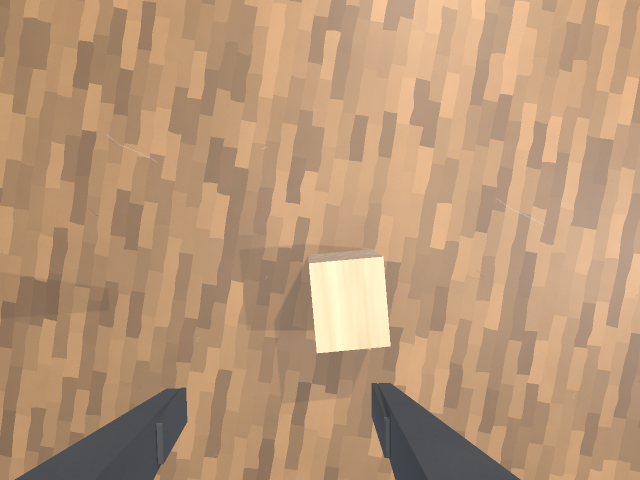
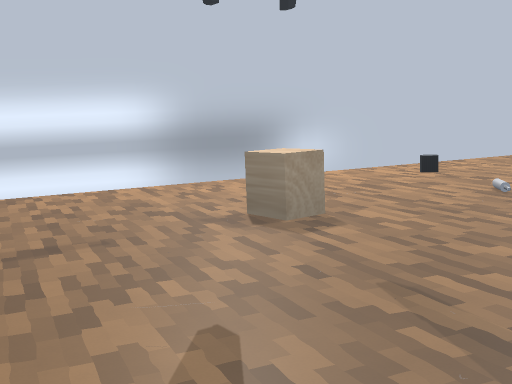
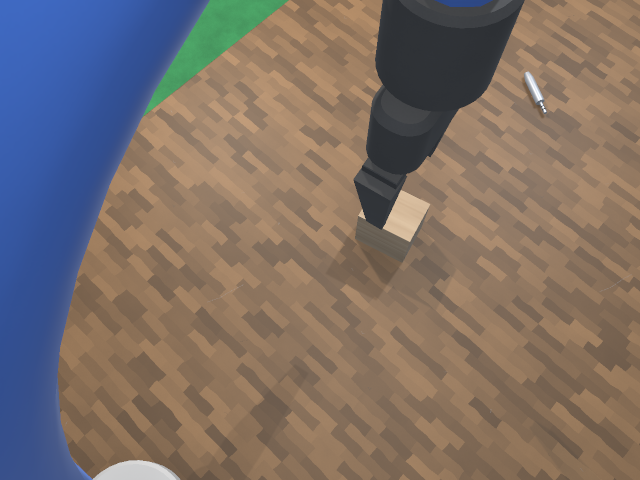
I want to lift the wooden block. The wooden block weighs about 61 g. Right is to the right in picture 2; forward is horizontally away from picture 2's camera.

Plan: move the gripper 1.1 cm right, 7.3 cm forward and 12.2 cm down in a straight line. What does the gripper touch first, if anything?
Nothing
